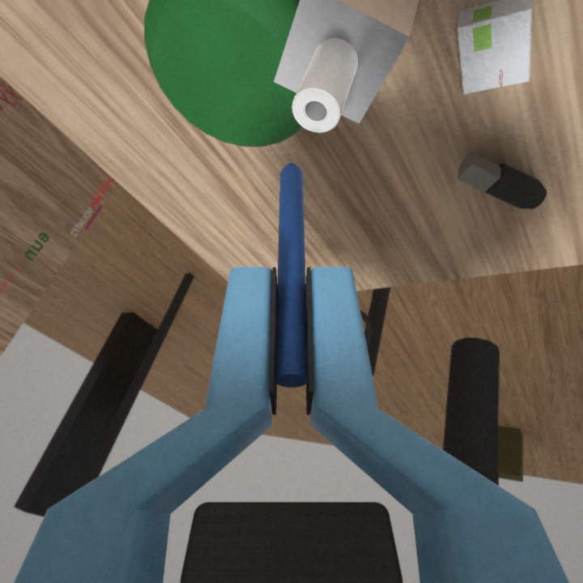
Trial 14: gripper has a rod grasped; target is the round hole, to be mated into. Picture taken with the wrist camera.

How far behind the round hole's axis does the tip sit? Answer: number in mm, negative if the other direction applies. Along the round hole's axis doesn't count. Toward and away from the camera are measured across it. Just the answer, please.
-2

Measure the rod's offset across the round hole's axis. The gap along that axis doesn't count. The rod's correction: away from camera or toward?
Away from the camera.
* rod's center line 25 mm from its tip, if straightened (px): [255, 255]

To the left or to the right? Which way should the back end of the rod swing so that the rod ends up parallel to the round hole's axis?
left

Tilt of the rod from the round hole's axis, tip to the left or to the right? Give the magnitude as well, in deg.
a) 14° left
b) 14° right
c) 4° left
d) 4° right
a
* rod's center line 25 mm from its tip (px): [291, 253]
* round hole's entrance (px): [315, 112]
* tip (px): [291, 166]
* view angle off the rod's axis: 38°
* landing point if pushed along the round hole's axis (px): [316, 104]

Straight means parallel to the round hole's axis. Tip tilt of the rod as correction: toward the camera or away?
As correction, the tip should be tilted 9° toward the camera.

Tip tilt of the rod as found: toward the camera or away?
As found, the tip is tilted 9° away from the camera.
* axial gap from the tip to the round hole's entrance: 23 mm
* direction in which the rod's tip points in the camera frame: [0.00, -0.81, 0.58]
